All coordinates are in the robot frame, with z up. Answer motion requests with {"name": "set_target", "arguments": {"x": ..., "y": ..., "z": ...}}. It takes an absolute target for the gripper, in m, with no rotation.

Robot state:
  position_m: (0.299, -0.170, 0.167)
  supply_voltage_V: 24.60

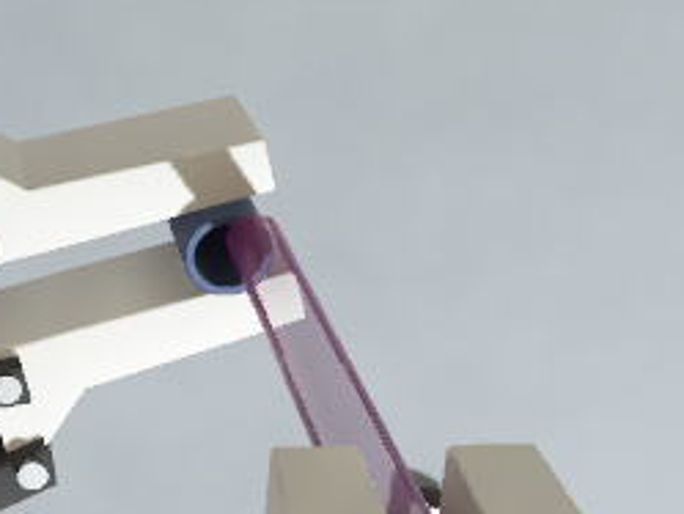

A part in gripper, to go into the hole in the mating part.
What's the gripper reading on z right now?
0.167
